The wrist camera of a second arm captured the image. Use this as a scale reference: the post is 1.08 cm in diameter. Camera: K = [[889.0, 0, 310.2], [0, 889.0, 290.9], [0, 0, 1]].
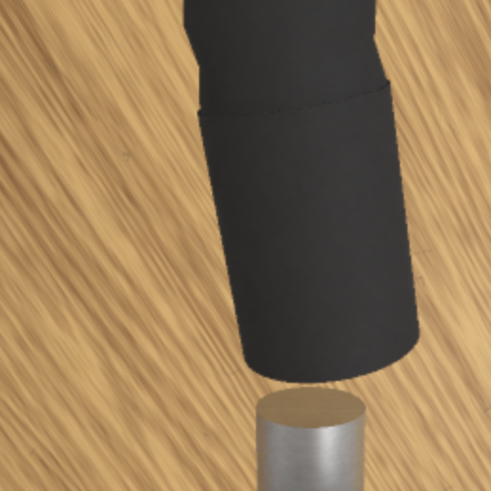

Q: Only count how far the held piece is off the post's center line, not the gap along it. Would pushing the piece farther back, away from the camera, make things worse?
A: No
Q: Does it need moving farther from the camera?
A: Yes.
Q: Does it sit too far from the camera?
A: No.
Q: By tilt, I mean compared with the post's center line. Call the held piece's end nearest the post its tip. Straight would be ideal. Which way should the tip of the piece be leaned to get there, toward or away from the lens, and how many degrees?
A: Toward the lens, 5.2°
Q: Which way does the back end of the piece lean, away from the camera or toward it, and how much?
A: Toward the camera, 5.2 degrees.
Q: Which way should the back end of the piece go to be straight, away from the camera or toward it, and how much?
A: Away from the camera, 5.2 degrees.
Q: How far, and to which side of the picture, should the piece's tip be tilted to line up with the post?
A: 8.5° to the left
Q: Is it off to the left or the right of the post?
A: right
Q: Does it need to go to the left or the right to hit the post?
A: left
